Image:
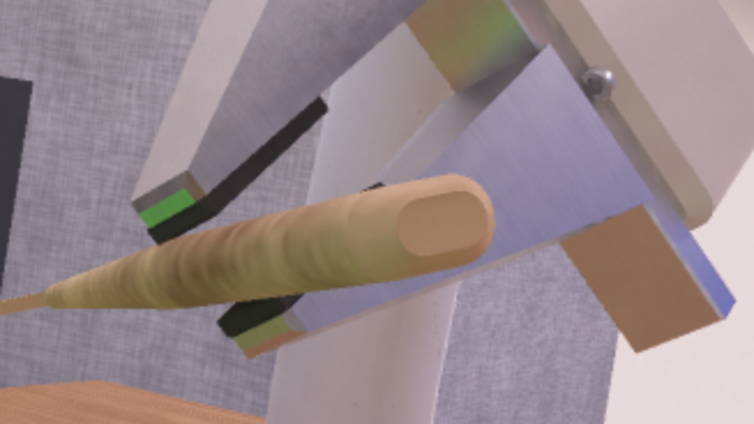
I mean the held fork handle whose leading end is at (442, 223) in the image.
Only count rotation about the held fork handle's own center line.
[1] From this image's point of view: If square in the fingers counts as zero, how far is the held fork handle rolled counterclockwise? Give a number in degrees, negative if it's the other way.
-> -26
